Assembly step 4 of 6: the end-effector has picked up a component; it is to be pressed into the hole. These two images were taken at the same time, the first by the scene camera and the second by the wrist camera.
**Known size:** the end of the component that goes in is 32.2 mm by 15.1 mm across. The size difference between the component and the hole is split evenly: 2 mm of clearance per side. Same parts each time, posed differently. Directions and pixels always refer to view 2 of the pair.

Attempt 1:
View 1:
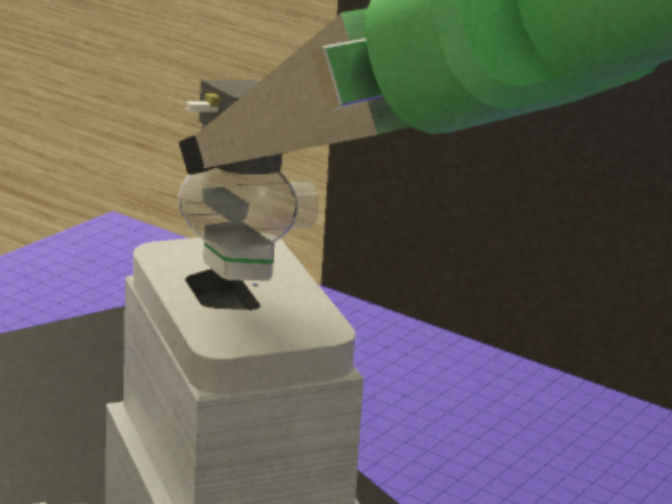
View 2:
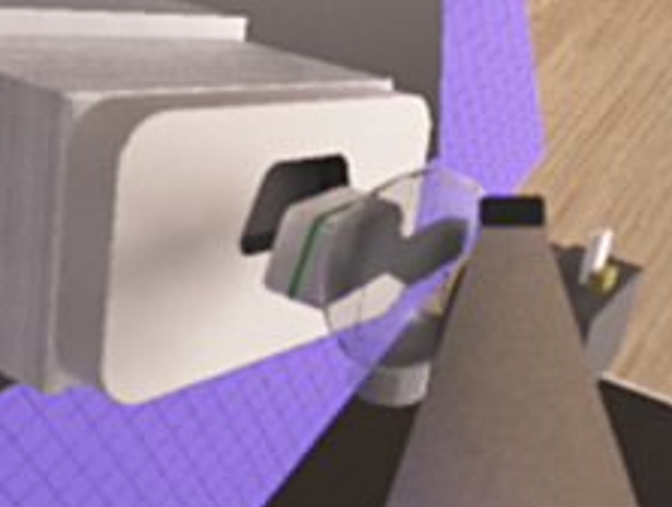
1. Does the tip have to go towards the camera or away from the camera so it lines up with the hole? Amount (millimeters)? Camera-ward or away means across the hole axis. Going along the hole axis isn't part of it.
away, 11.4 mm

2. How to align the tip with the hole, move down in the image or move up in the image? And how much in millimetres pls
up, 5.0 mm

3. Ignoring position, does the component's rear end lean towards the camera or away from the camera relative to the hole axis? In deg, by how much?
away, 9°

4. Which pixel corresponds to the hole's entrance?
[304, 201]

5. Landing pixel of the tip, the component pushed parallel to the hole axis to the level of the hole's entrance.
[262, 212]

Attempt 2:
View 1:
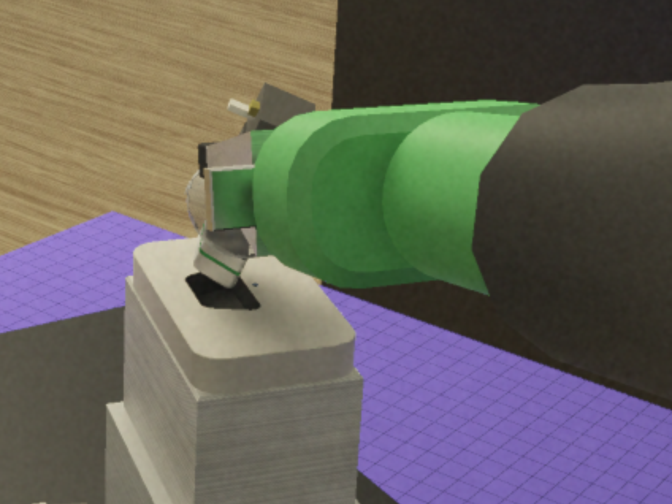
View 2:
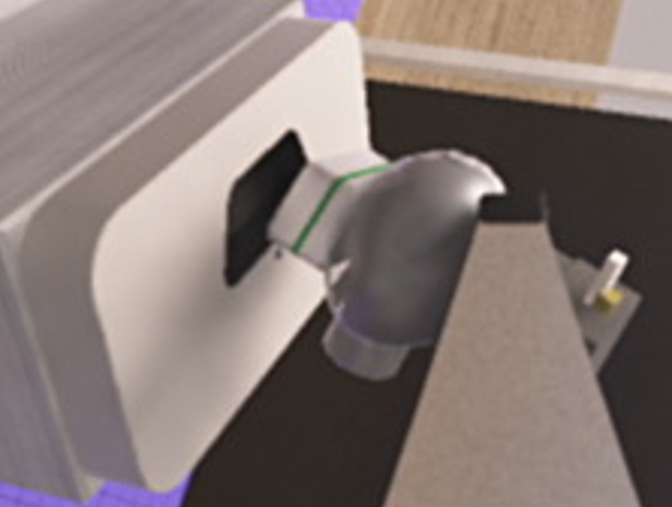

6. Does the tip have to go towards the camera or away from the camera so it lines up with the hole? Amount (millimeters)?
towards, 5.4 mm

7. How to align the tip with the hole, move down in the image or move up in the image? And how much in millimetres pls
down, 3.7 mm

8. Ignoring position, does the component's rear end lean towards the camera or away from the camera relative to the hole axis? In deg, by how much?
away, 2°

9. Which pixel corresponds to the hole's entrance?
[269, 198]

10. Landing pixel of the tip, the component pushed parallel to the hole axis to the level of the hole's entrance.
[286, 181]

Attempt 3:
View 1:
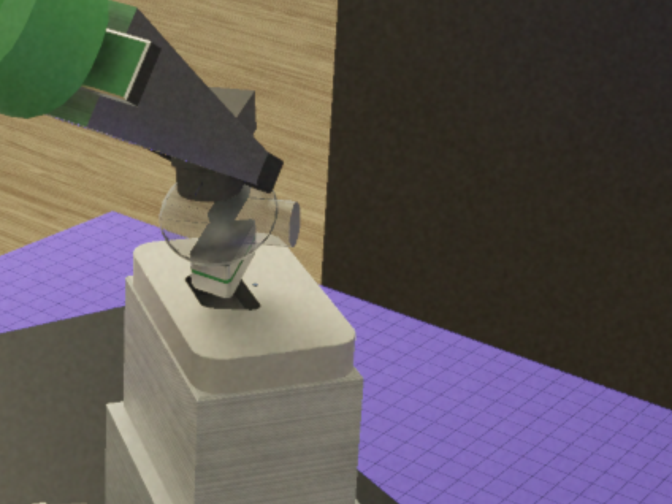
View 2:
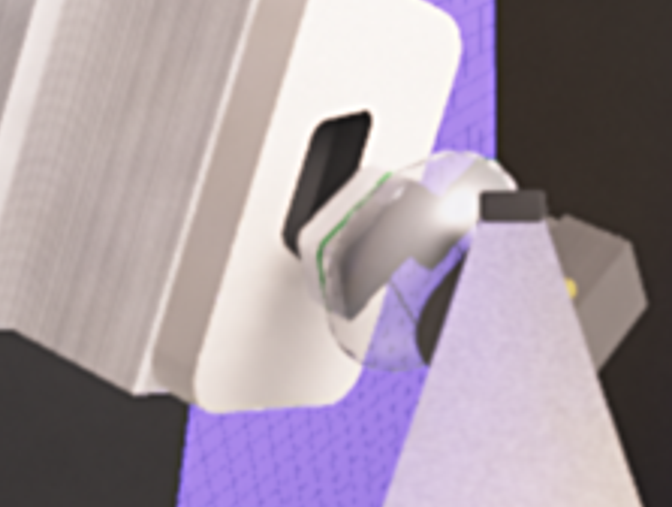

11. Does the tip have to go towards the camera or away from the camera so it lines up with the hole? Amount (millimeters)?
away, 0.3 mm

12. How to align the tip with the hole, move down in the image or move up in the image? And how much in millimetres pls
up, 4.8 mm

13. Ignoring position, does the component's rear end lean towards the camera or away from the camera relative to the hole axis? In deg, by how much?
towards, 6°

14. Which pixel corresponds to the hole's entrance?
[325, 187]

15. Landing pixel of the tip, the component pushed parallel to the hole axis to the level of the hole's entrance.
[316, 209]
